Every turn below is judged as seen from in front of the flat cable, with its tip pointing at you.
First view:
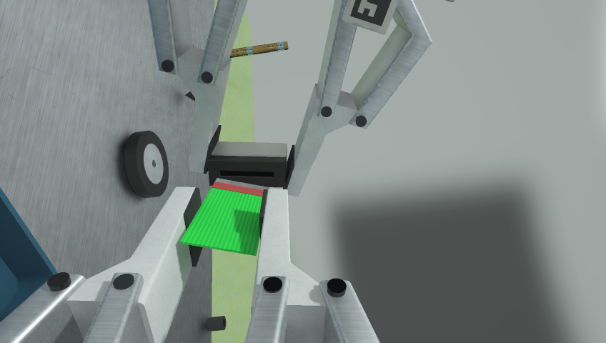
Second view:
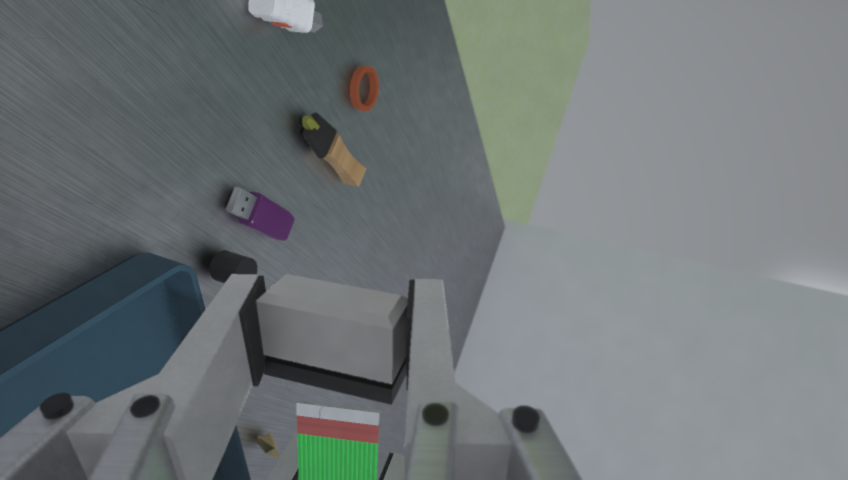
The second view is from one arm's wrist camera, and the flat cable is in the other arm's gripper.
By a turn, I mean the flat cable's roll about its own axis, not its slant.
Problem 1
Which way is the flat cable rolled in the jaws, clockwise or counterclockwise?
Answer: Counterclockwise
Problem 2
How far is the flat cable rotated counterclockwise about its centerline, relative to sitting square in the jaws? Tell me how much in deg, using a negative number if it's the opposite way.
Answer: 10
